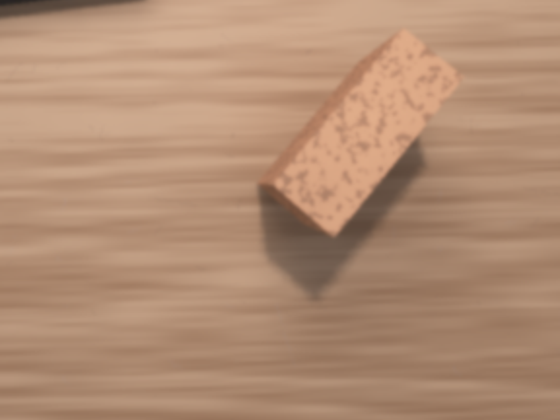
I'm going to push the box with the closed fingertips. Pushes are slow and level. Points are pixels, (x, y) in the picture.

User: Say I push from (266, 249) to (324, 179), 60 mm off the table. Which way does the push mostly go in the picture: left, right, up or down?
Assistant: up

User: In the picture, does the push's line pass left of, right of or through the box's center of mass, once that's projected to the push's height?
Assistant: Through it

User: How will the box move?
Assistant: It slides along with almost no turn.
